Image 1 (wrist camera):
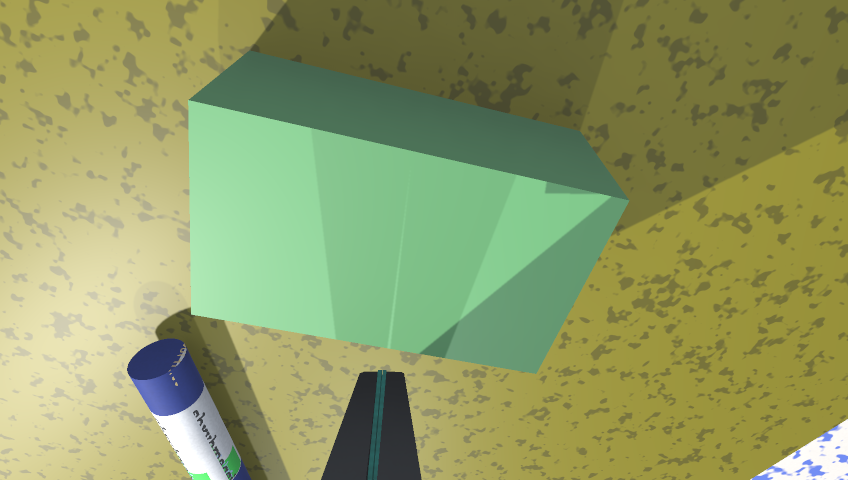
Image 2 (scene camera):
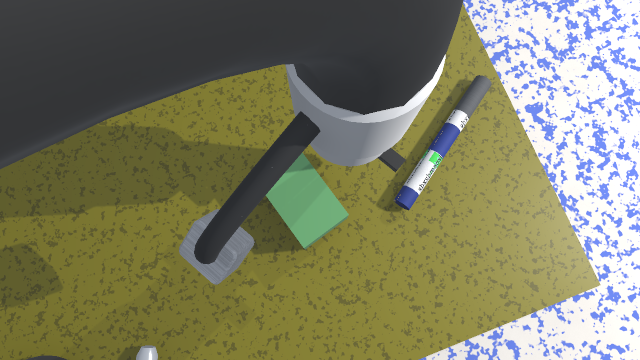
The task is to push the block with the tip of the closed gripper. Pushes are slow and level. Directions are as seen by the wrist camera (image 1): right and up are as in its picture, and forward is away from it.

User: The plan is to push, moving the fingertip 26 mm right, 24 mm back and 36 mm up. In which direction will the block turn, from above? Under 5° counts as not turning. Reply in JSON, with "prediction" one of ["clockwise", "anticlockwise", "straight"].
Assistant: {"prediction": "anticlockwise"}

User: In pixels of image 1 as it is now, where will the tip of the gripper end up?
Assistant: (492, 247)

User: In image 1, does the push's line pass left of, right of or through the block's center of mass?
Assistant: Right of it

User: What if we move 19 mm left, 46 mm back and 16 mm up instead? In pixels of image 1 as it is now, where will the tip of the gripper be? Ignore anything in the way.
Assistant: (254, 363)
